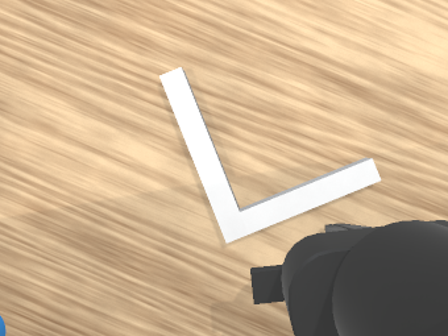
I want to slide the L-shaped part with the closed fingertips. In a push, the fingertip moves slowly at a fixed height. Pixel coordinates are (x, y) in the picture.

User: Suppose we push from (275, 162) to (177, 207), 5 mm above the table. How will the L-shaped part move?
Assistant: It slides along with almost no turn.
